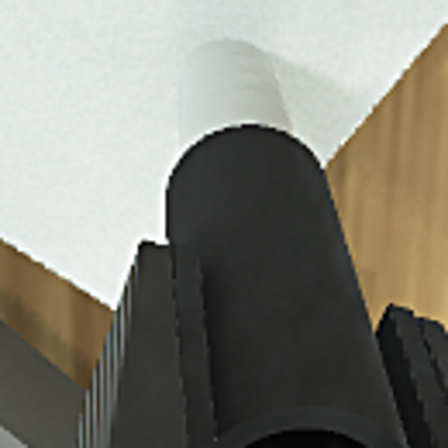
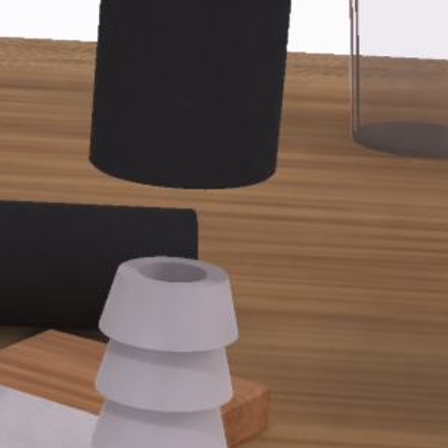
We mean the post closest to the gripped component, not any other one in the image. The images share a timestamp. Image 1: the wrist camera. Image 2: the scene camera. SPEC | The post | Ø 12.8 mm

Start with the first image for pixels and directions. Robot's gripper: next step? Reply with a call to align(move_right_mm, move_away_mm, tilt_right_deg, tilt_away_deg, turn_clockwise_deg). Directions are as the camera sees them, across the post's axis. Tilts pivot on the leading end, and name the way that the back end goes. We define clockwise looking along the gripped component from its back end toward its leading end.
align(0.0, 0.0, 0, 0, 0)
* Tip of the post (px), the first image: [240, 161]
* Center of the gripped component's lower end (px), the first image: [247, 200]
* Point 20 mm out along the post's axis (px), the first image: [255, 244]
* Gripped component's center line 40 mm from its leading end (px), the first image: [286, 422]
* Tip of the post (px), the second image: [173, 272]
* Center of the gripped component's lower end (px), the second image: [181, 166]
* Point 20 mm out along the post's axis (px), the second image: [190, 55]
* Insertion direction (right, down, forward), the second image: [-0.03, 0.94, 0.35]
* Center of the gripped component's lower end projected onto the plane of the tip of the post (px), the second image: [173, 272]
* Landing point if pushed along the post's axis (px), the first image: [240, 161]
